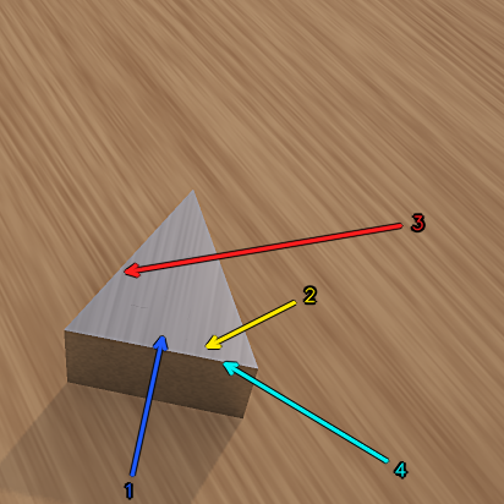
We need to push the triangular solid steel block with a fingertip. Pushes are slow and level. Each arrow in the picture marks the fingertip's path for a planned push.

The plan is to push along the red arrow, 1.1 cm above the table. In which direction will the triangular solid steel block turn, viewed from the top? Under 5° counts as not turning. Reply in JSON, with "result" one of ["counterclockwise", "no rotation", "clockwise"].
{"result": "counterclockwise"}
